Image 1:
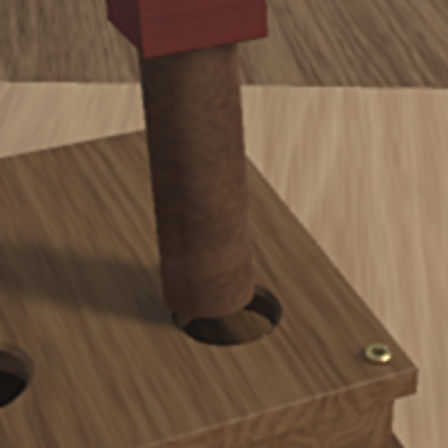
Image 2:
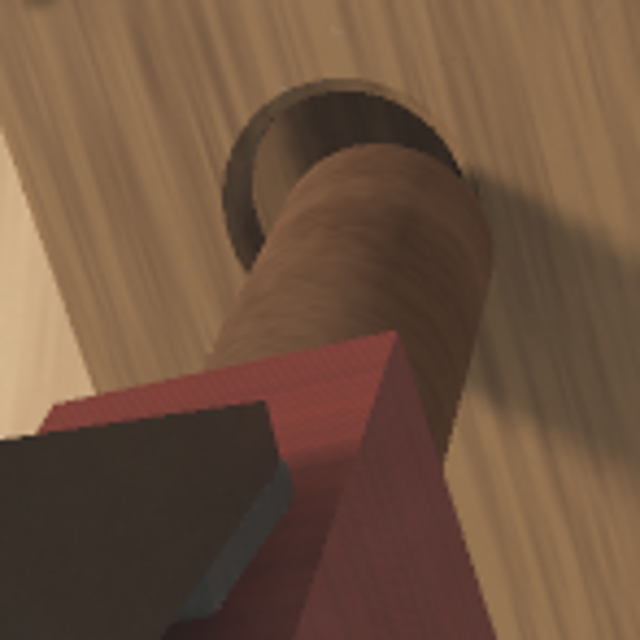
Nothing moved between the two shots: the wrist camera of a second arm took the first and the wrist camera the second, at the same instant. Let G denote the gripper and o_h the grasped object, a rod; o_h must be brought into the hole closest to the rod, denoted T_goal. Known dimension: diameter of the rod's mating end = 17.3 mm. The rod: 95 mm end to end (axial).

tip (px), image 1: [208, 294]
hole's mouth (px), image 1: [227, 311]
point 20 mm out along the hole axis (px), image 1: [223, 223]
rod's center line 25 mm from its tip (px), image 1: [198, 175]
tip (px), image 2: [387, 249]
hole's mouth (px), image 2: [352, 210]
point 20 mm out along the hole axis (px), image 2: [307, 266]
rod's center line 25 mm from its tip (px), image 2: [344, 362]
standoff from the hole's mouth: 2.8 mm
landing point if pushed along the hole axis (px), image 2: [392, 241]
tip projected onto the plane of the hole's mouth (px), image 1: [209, 305]
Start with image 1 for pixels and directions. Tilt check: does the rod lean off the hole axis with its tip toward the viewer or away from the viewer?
toward
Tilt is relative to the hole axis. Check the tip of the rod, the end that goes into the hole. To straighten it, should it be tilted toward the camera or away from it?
Away from it
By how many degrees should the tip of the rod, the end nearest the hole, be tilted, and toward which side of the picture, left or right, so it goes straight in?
2° to the left
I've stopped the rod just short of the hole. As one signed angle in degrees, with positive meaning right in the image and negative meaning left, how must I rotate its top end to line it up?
2°
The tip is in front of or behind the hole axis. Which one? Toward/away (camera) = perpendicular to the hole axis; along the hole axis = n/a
behind
